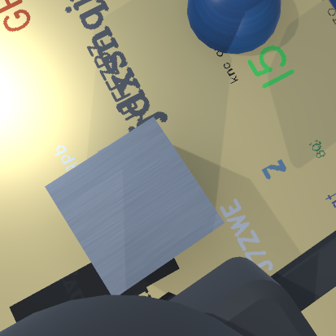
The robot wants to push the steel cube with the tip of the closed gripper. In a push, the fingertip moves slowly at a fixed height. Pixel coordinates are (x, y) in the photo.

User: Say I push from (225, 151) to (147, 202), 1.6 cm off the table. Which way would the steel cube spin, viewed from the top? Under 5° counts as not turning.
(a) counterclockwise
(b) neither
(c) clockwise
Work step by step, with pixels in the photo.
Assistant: In the photo, it goes mostly left.
The center of mass is at (142, 204).
The push's line passes through the center of mass.
Pushing left, through the center of mass, slides it with almost no turn.
Answer: b
